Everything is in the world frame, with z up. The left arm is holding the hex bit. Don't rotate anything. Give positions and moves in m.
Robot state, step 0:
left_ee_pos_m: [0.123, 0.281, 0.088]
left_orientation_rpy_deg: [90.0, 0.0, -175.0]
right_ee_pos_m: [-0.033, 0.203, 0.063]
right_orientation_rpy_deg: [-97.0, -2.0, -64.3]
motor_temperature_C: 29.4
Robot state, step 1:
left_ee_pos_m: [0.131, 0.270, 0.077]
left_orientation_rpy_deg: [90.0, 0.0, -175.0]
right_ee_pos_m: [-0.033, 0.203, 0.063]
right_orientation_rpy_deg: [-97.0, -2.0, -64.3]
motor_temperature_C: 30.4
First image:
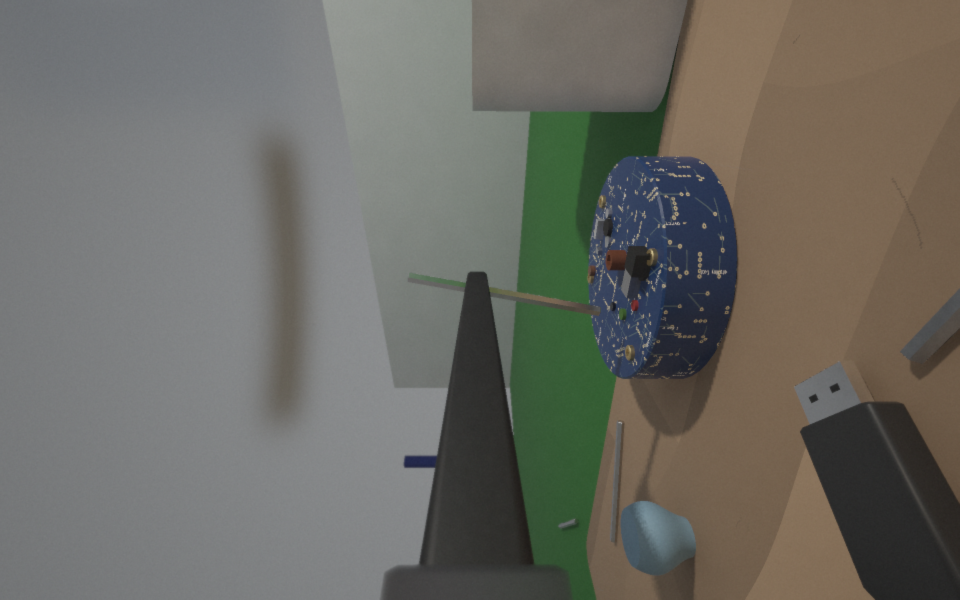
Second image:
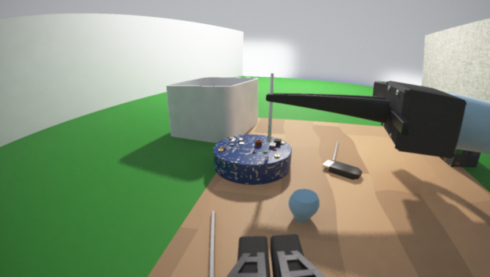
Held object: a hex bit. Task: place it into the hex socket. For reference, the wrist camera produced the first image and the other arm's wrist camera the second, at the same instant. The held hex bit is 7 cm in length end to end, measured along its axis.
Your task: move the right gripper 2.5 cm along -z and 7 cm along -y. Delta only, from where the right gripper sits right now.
[0.000, -0.070, -0.025]
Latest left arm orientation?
[90.0, 0.0, -175.0]
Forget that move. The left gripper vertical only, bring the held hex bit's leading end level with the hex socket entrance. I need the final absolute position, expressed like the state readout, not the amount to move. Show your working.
Now at [0.131, 0.270, 0.077]
Move by [0.000, 0.000, -0.005]
x: 0.131 + 0.000 = 0.131
y: 0.270 + 0.000 = 0.270
z: 0.077 - 0.005 = 0.072
=> [0.131, 0.270, 0.072]
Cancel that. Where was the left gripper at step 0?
[0.123, 0.281, 0.088]
